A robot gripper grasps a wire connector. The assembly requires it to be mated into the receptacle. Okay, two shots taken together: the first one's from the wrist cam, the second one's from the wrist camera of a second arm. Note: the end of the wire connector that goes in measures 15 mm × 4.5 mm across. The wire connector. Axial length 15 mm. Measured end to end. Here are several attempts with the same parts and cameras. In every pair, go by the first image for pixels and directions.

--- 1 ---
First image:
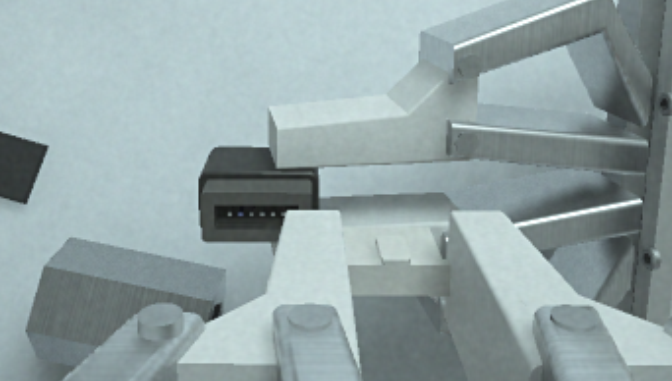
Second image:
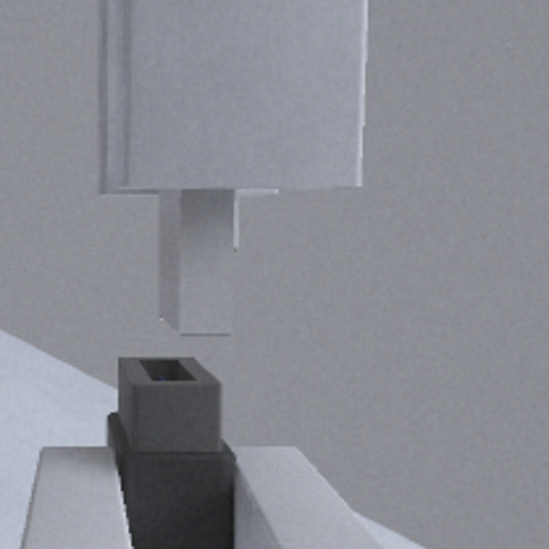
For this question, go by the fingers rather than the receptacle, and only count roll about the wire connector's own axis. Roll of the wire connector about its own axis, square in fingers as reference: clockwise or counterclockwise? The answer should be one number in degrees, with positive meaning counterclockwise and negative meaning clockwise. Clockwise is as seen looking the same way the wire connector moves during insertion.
0
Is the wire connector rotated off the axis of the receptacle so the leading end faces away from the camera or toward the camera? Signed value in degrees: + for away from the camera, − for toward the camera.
0
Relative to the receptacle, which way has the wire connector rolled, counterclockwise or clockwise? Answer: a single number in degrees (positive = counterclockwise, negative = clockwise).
0
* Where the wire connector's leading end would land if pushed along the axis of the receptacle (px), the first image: (379,220)

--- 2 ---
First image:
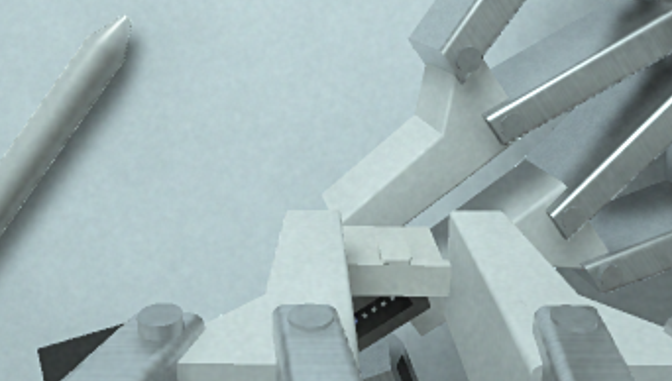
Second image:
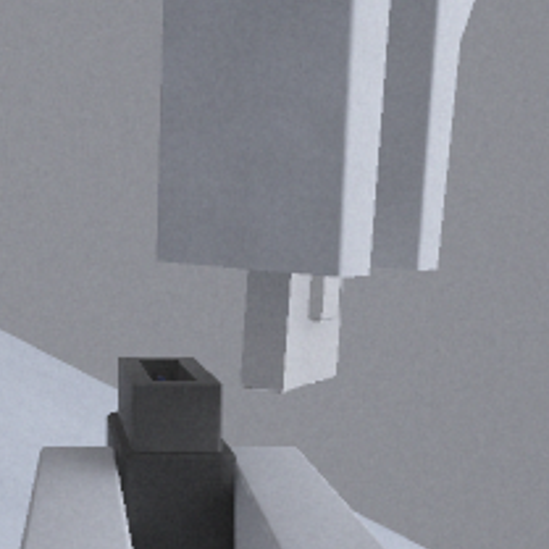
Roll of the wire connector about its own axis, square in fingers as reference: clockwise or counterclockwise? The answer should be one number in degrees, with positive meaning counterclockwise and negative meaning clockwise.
-1
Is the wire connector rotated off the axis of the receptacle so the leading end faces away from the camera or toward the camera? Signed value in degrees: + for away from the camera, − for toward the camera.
+3
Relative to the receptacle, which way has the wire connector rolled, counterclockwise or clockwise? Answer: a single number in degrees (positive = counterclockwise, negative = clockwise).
-36
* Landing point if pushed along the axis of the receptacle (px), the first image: (383,236)

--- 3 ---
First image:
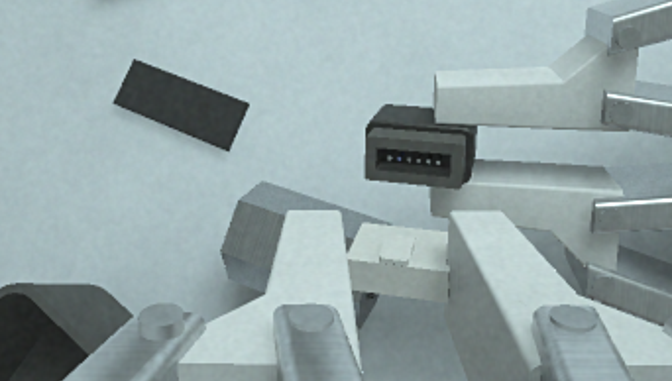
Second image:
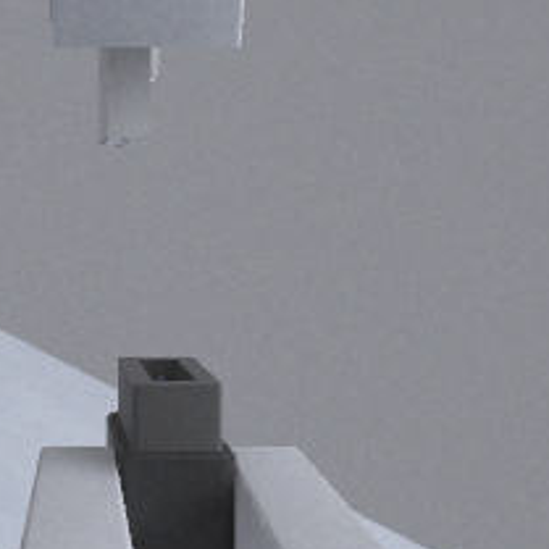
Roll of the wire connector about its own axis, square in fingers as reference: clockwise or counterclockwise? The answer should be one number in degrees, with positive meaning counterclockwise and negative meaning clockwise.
0
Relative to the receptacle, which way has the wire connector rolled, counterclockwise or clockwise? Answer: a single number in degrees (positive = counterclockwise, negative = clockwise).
0
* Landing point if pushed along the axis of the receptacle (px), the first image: (424,188)

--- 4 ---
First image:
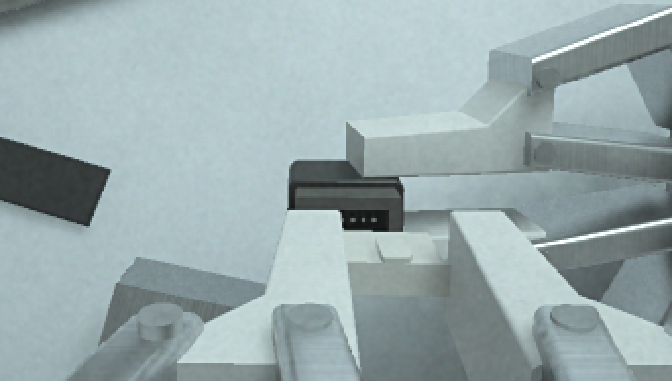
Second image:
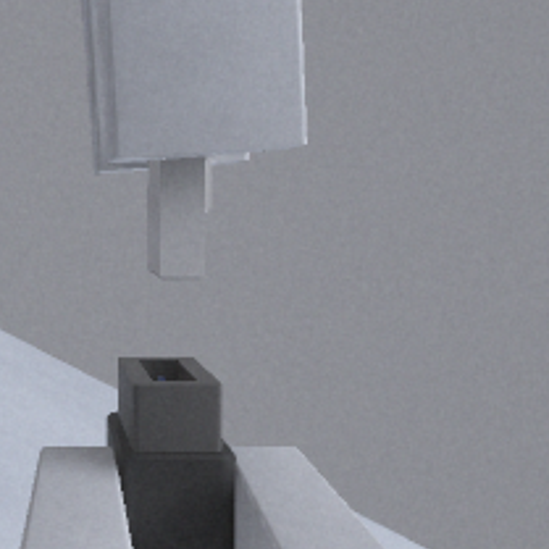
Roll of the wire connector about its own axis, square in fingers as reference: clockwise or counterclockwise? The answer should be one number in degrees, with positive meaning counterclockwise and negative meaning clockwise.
-1
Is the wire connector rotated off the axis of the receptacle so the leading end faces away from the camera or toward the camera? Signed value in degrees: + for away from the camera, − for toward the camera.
0
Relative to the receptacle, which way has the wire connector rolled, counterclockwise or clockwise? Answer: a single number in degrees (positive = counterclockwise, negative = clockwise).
-1
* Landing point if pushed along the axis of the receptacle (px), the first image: (376,222)

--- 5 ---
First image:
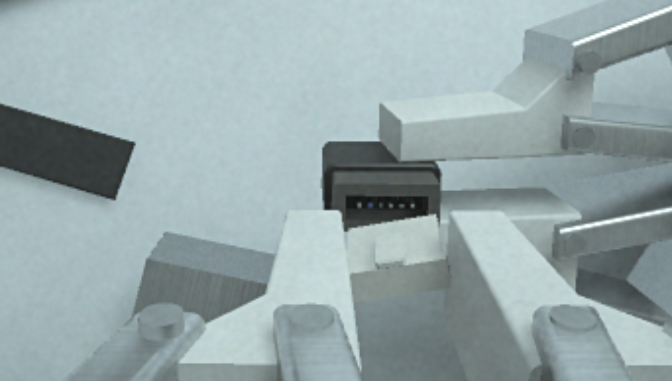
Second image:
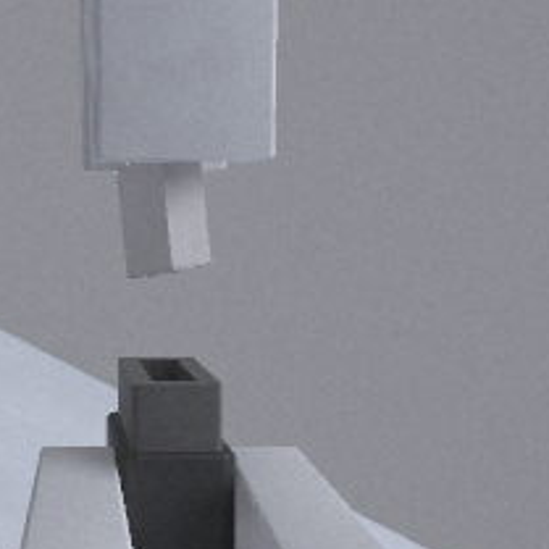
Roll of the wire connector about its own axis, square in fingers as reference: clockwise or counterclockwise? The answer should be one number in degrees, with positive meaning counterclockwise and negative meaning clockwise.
+14
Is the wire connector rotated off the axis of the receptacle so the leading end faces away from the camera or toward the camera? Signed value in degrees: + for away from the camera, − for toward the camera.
-3
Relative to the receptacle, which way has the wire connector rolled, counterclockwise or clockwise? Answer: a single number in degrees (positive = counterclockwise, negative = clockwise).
+14
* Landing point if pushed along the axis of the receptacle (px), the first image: (387,208)

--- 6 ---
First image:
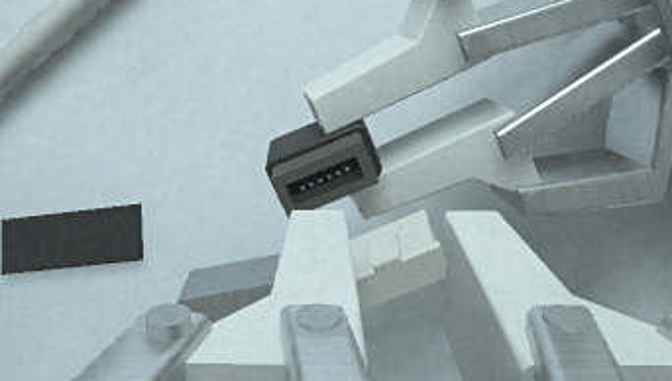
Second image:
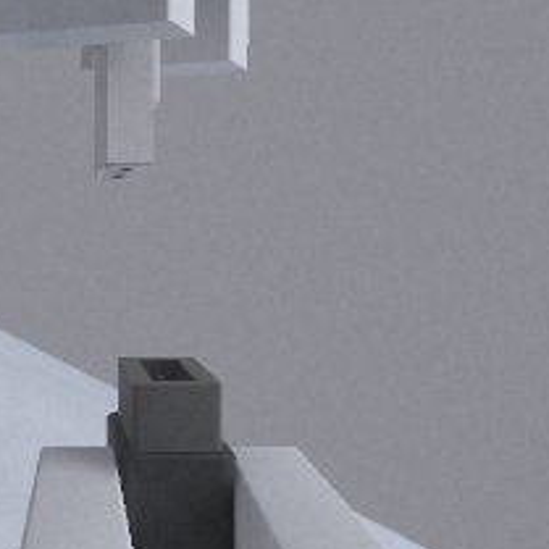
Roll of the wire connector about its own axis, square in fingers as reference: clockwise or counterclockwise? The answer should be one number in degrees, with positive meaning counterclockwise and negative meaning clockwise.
+26
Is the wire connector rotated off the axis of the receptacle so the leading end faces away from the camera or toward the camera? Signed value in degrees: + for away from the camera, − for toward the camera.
-1
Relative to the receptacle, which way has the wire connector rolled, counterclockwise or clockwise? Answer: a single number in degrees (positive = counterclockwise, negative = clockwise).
+2
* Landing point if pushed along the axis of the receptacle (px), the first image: (375,190)
